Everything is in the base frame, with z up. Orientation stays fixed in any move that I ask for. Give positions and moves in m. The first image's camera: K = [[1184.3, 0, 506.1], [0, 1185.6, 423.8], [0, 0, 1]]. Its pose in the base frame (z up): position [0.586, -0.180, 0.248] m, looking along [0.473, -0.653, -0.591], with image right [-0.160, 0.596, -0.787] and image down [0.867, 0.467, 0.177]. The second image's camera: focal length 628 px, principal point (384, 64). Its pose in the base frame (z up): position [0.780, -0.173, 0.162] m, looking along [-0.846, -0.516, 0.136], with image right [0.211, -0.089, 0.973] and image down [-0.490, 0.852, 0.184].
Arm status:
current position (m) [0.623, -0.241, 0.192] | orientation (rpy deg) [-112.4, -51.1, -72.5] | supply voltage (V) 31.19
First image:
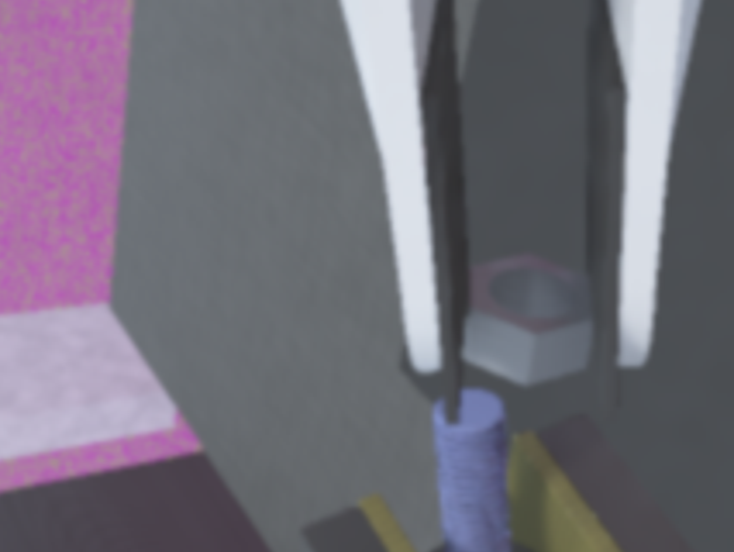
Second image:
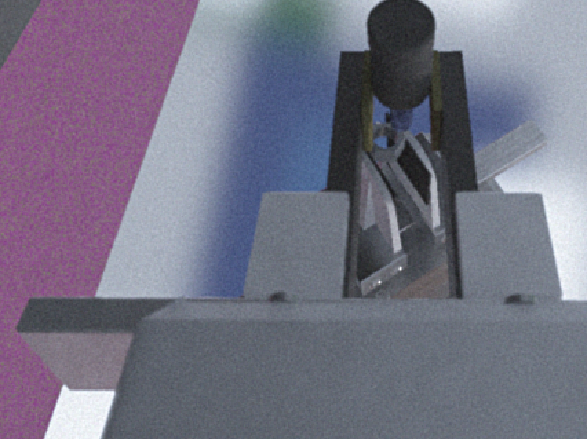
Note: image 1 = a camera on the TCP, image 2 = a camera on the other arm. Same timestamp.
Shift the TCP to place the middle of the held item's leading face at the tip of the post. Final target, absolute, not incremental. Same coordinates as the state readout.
[0.629, -0.243, 0.195]
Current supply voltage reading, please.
31.19 V
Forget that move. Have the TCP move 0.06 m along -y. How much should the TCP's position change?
[0.000, -0.060, 0.000]
